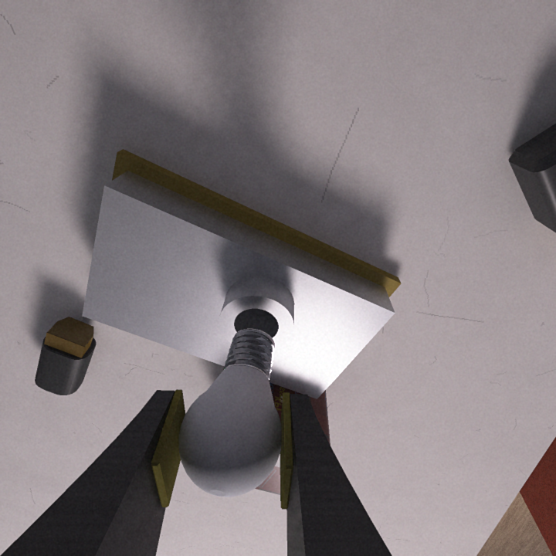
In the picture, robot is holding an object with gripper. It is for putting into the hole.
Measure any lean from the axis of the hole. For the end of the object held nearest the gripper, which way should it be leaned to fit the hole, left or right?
right
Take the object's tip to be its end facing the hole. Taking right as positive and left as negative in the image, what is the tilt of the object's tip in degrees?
4°
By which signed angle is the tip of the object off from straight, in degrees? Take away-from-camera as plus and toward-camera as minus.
-6°
